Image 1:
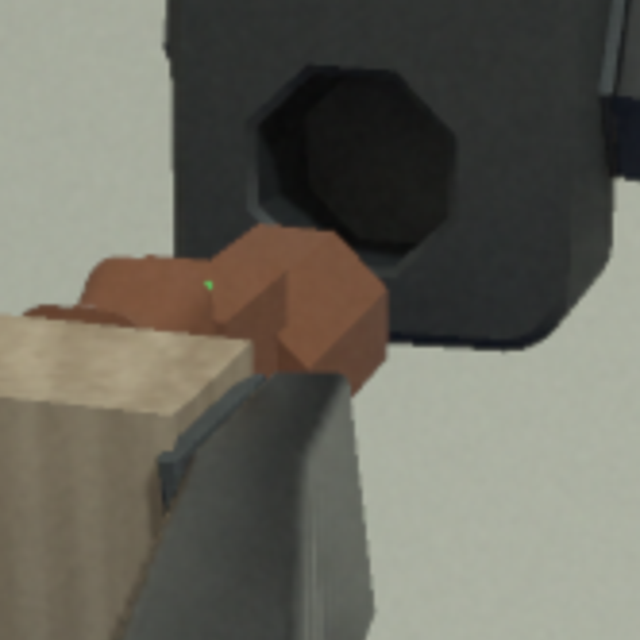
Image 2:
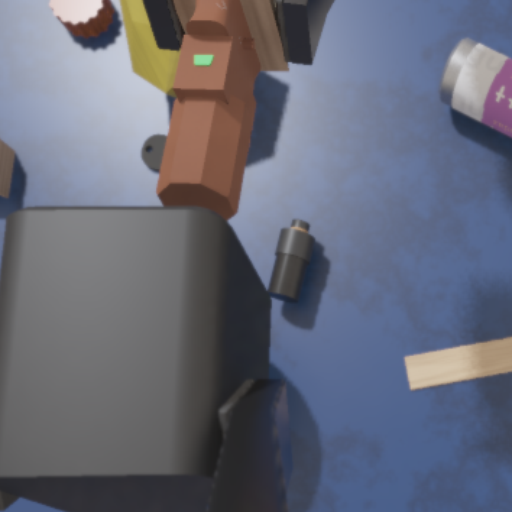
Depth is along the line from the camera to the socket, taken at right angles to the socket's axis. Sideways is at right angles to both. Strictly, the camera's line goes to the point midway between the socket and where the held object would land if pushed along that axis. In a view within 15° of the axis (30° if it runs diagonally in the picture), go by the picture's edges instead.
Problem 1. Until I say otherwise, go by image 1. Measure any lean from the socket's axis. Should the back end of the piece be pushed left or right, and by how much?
Right, 4°
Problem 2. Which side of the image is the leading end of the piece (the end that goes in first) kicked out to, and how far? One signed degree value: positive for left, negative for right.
-4°
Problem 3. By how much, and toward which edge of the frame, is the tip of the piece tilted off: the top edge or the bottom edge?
7° toward the top edge
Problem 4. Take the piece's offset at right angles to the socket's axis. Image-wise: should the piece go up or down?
Up
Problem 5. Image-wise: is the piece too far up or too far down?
Too far down
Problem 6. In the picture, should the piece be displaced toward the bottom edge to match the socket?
No
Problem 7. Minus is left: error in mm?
-1 mm
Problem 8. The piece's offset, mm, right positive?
-1 mm
